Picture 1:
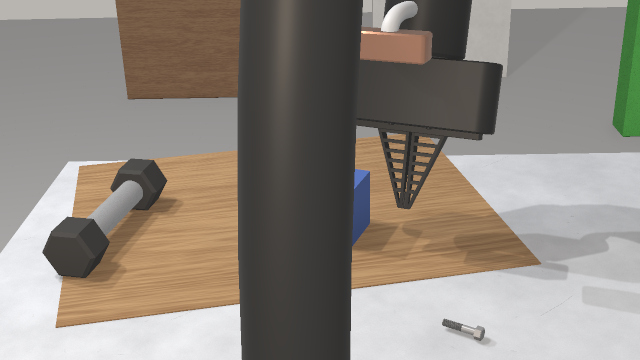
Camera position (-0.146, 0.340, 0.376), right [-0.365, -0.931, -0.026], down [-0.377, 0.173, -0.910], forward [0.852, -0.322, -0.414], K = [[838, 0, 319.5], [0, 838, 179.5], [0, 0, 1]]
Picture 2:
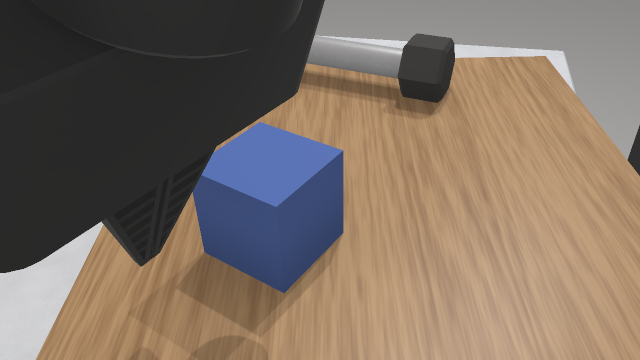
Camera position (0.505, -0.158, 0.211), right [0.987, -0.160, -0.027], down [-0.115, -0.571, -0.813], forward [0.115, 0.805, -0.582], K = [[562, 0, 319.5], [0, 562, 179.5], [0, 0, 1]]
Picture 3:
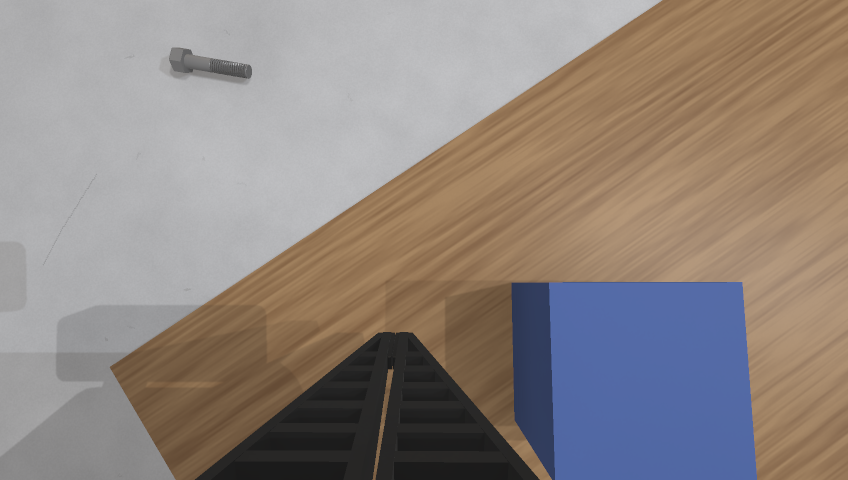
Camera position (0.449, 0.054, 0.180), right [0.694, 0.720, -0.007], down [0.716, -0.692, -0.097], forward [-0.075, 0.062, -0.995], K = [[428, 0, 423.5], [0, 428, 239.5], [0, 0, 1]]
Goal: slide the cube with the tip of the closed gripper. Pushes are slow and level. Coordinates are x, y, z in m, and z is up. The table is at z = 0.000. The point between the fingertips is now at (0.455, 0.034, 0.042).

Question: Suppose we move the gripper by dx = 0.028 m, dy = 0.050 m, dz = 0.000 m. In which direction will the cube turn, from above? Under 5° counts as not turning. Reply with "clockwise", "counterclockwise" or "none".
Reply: clockwise
